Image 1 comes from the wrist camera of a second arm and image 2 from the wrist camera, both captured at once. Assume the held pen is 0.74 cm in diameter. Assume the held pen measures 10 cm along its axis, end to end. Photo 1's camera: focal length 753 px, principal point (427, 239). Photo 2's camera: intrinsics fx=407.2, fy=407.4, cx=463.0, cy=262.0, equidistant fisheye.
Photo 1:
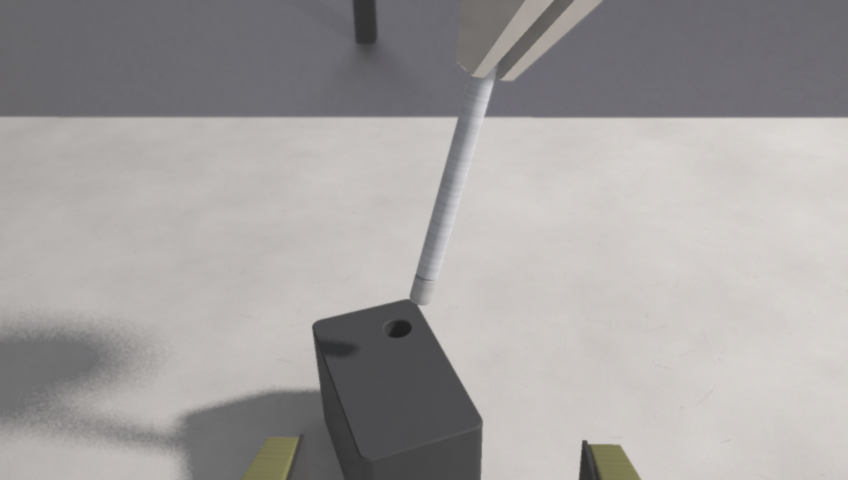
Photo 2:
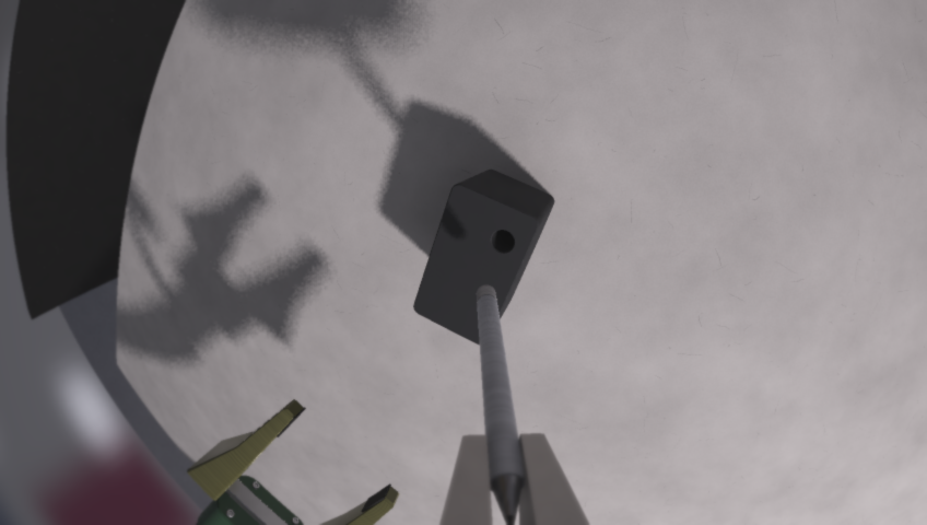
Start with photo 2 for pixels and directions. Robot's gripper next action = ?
Swing the held pen's back end 19.9° to the left, pivoting on its leading end. Move the held pen 14.2 mm toward the top of the picture. Then guide it straight in.
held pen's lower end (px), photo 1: (419, 301)
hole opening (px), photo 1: (397, 328)
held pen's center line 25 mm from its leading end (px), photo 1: (438, 232)
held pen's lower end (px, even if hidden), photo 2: (485, 292)
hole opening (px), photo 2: (502, 241)
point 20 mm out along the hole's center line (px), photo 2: (489, 257)
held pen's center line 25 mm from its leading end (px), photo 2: (489, 325)
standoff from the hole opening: 21.0 mm
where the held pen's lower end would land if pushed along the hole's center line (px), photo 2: (500, 272)
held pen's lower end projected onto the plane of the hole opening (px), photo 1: (420, 349)

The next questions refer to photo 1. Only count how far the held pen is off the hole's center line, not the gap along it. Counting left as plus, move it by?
8.0 mm
